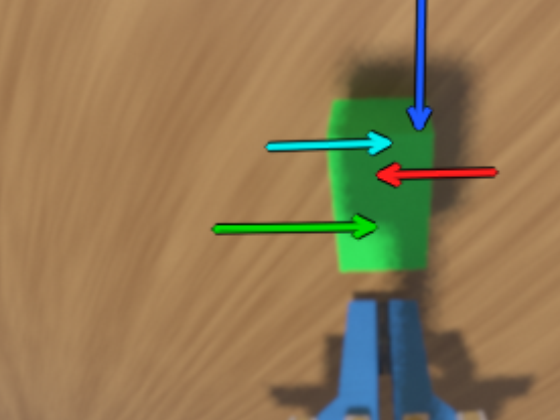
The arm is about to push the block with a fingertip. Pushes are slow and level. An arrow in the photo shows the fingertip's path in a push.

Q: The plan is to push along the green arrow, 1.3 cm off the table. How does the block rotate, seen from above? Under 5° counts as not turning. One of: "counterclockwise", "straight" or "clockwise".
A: counterclockwise
